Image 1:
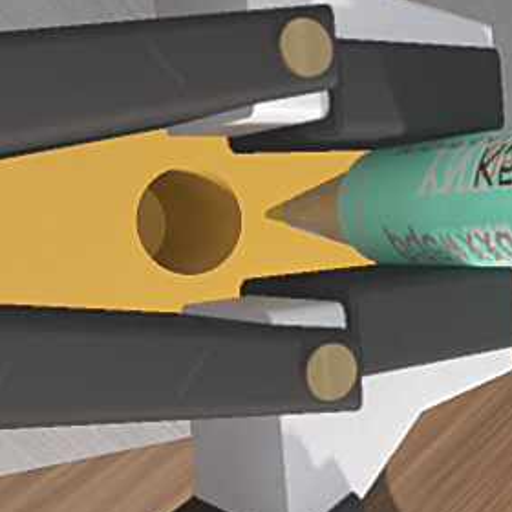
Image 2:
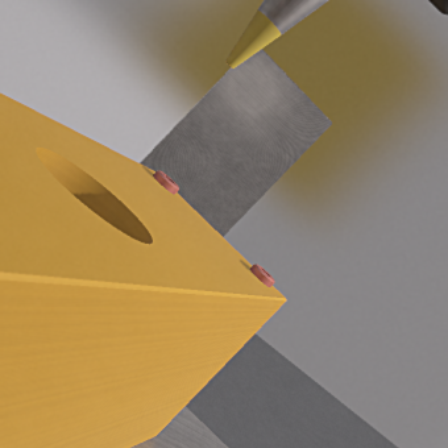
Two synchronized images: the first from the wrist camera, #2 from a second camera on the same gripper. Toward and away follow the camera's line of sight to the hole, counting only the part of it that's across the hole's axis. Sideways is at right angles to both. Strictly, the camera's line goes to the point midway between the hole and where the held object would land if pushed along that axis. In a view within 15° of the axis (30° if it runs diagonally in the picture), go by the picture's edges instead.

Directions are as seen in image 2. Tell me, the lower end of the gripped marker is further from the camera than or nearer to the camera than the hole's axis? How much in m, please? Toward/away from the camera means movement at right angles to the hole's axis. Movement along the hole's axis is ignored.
0.002 m further

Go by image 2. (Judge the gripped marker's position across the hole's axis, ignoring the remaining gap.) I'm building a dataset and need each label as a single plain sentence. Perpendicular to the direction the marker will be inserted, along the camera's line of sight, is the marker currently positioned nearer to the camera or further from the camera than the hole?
It is positioned further from the camera.
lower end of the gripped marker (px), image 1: (269, 214)
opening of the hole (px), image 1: (190, 220)
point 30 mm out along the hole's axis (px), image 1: (289, 215)
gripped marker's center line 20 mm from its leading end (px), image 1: (350, 208)
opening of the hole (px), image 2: (97, 196)
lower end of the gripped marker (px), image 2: (229, 65)
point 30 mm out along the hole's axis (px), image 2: (276, 10)
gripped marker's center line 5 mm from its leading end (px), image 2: (258, 34)
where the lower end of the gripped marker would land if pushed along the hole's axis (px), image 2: (101, 197)
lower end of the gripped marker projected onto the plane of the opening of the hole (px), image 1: (200, 218)

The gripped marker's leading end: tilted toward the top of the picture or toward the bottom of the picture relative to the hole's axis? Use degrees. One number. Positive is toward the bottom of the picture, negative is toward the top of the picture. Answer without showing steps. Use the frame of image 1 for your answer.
0
